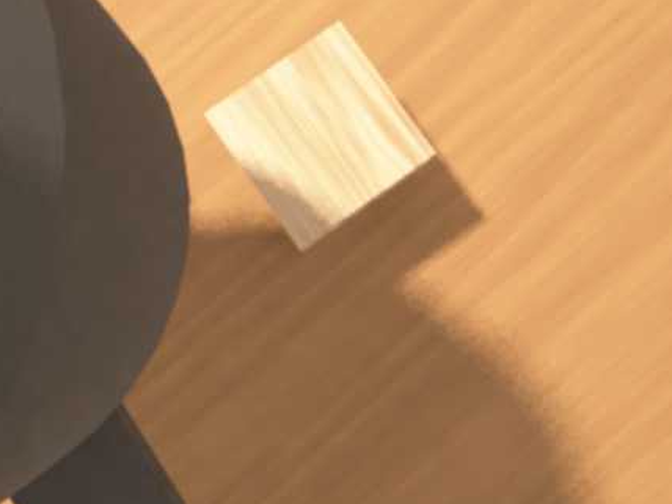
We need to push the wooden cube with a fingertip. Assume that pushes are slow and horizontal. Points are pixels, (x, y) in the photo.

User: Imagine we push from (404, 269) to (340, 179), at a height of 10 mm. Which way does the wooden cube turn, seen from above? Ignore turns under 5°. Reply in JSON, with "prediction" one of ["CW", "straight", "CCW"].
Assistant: {"prediction": "straight"}

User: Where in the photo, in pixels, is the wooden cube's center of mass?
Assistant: (319, 145)

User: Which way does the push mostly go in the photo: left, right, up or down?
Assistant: up
